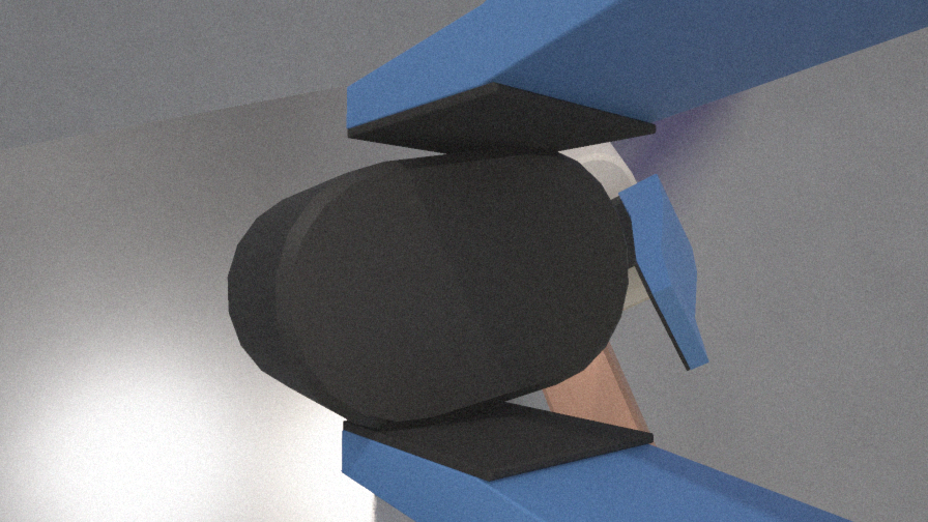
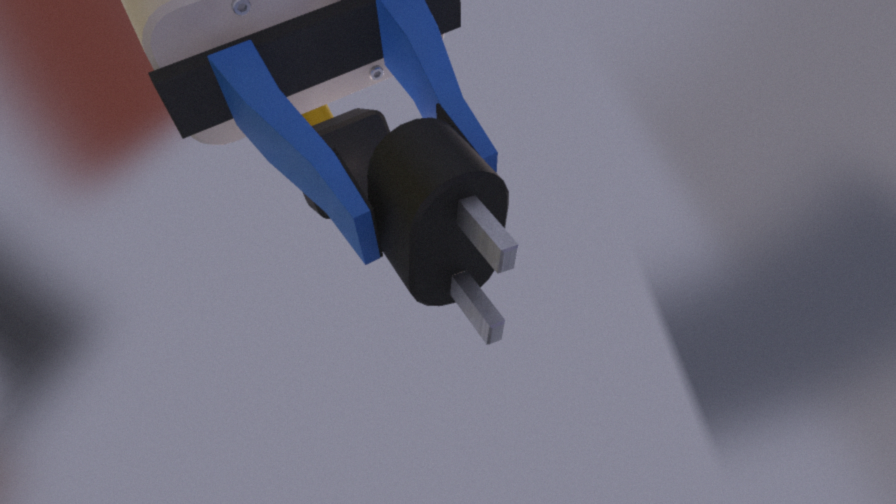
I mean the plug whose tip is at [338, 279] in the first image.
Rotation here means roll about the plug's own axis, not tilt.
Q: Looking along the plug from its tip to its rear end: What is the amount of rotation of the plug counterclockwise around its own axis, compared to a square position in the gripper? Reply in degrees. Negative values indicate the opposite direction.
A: -11
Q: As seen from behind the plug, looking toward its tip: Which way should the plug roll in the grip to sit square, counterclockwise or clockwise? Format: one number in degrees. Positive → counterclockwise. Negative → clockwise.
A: -11
